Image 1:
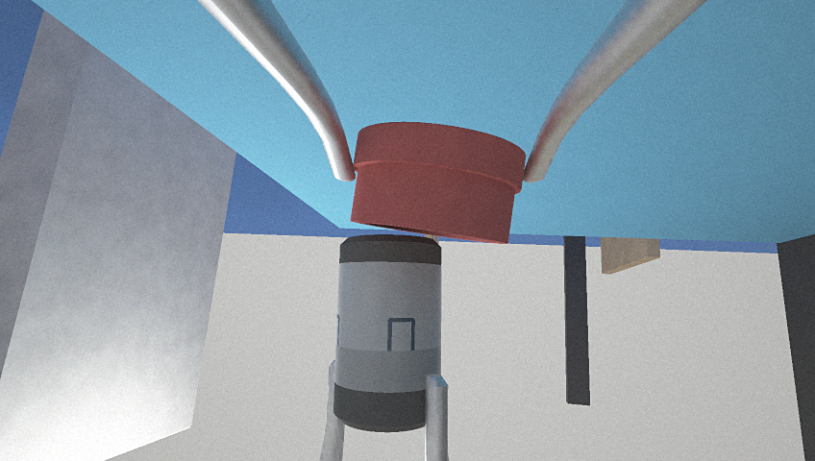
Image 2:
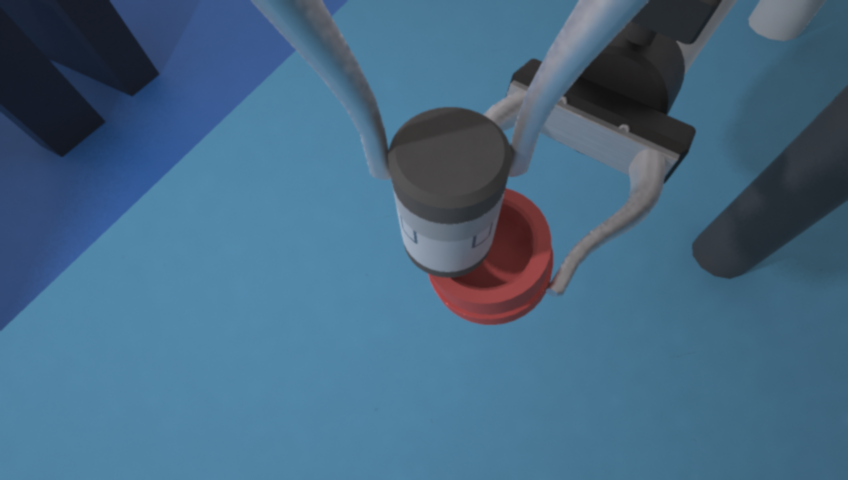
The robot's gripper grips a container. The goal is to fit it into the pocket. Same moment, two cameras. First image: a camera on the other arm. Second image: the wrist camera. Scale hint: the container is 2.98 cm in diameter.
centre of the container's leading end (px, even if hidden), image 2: [447, 238]
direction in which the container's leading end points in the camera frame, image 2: [0.03, 0.43, 0.90]
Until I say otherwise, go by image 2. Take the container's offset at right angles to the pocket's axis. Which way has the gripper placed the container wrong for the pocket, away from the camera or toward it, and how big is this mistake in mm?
Away from the camera, 3 mm.
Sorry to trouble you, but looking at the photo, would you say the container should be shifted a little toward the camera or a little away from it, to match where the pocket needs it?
toward
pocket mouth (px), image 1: [428, 232]
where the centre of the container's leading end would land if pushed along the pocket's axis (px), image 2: [448, 242]
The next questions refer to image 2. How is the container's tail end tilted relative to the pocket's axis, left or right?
right
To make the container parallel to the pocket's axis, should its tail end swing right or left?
left
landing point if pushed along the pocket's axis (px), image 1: [392, 228]
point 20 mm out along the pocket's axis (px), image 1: [417, 304]
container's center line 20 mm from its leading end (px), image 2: [448, 209]
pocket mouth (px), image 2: [484, 241]
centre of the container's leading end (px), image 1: [391, 240]
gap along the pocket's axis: 4 mm
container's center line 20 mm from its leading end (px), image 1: [389, 308]
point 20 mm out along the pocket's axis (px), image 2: [479, 214]
